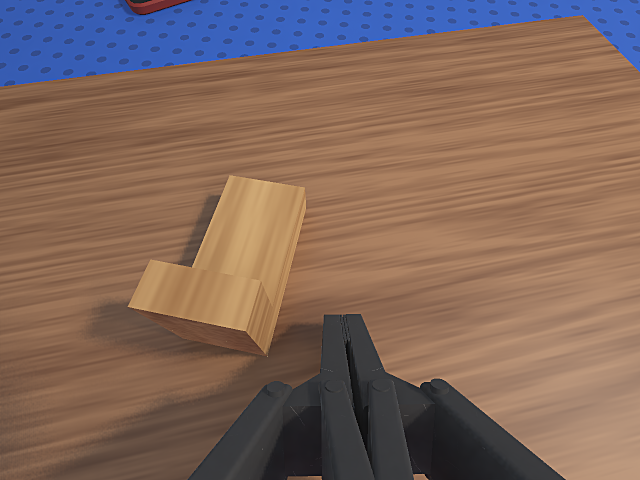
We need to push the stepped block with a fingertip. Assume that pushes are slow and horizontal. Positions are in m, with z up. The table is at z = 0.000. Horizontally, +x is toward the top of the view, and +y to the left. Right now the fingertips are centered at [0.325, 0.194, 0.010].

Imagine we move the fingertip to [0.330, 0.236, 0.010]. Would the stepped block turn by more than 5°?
Yes
